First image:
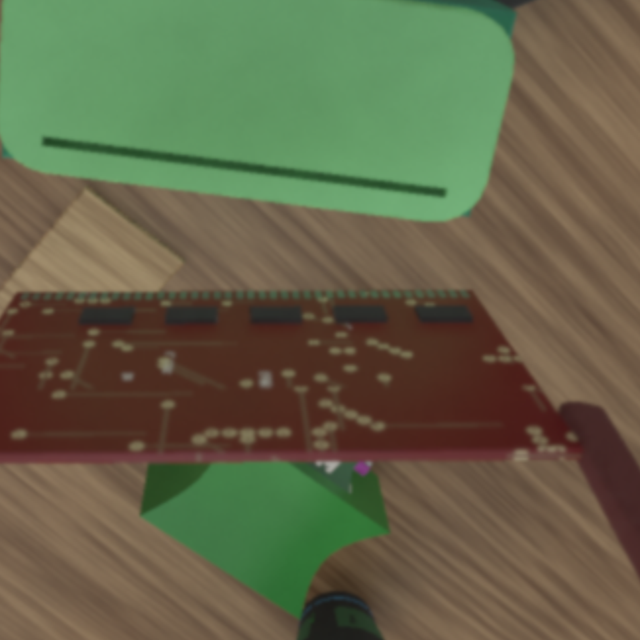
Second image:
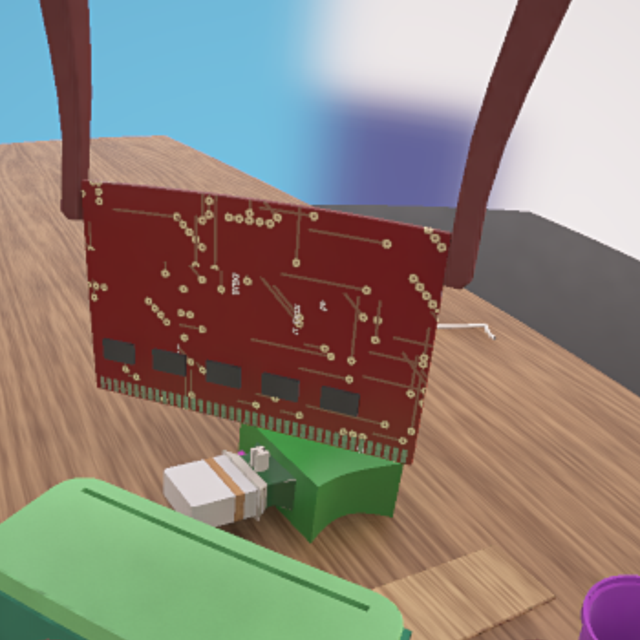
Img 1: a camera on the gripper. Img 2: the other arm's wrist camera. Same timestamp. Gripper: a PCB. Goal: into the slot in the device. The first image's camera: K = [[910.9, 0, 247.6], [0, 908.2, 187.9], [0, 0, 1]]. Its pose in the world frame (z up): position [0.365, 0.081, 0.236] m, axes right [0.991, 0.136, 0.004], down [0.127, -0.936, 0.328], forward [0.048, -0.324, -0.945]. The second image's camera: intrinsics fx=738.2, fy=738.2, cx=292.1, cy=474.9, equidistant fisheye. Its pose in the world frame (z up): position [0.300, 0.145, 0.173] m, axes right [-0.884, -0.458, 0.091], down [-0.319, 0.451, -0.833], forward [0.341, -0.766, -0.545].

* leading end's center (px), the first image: x=244, y=294
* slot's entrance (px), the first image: x=246, y=167
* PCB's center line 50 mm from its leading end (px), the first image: x=248, y=437
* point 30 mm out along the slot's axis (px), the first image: x=246, y=221
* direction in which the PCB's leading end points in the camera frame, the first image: [-0.01, -0.25, 0.97]
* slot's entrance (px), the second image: x=212, y=545
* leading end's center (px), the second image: x=244, y=422
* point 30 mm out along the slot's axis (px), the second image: x=216, y=438
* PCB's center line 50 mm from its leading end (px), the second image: x=250, y=220
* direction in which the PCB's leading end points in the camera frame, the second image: [-0.06, 0.79, 0.61]
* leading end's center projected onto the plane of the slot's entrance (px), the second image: x=238, y=511
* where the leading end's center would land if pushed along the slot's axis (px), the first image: x=244, y=239
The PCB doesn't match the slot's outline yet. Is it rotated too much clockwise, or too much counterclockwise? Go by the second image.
It's rotated too much counterclockwise.
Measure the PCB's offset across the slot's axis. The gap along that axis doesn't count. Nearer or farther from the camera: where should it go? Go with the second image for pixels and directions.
nearer
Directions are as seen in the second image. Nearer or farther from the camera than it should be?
farther
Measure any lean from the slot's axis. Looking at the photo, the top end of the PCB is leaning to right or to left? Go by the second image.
left
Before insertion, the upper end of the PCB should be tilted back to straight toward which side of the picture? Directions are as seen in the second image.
Right
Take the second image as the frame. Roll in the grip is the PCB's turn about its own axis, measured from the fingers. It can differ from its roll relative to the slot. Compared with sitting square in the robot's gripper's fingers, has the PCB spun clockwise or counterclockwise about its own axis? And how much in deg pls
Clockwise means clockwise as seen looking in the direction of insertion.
counterclockwise, 0.1°
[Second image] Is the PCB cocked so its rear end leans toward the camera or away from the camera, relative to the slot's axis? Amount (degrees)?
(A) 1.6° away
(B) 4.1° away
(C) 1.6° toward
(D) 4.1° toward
D
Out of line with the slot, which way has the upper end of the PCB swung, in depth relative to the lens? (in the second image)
Toward the lens
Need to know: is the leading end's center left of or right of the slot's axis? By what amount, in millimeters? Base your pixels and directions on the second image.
right, 6.2 mm
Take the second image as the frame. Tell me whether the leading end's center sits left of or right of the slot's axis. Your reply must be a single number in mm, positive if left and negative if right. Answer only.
-6.2
